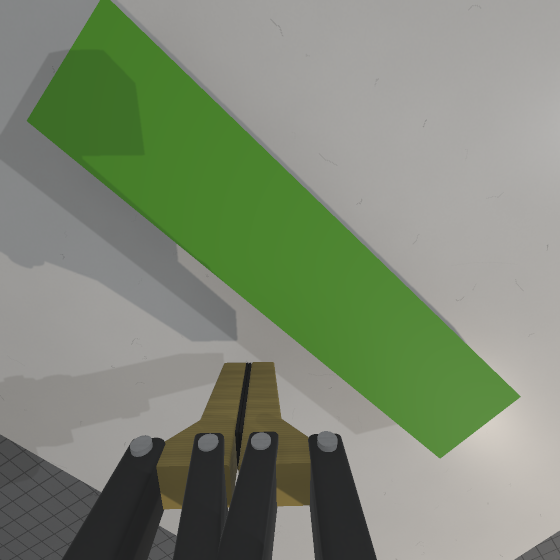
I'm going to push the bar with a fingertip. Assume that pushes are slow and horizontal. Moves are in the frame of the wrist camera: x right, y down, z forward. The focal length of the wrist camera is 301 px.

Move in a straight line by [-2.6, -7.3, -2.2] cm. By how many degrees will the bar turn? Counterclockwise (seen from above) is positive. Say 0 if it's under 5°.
-14
